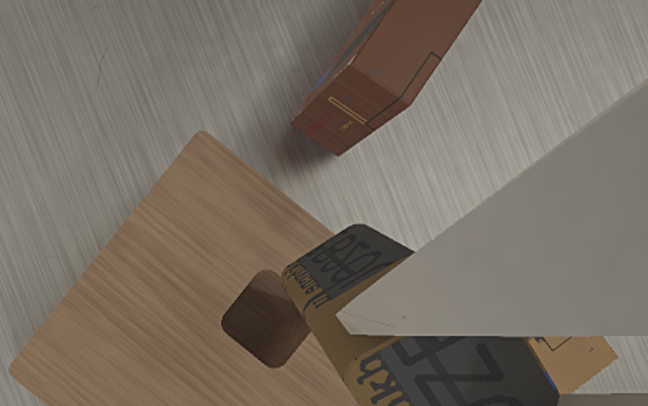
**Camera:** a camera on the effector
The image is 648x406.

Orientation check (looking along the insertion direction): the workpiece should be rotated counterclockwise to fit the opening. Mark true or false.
True
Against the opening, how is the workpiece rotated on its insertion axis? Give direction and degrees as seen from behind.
Clockwise 14.2°
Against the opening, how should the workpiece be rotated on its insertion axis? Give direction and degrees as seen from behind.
Anticlockwise 14.2°
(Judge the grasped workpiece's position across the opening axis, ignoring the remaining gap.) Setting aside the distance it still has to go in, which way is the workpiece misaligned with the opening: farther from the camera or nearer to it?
Farther
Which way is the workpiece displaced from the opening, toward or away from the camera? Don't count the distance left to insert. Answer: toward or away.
away
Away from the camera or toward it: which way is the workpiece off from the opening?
away
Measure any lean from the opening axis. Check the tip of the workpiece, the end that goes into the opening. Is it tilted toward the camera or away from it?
Away from it
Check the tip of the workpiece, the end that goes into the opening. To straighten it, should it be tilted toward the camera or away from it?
Toward the camera
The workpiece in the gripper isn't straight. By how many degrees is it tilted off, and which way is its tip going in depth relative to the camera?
18.4°, tip away from the camera
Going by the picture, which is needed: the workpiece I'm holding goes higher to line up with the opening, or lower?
lower
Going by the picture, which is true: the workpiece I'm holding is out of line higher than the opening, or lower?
higher
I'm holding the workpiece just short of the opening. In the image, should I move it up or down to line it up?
down
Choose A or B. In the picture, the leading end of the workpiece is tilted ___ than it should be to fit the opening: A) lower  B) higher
B
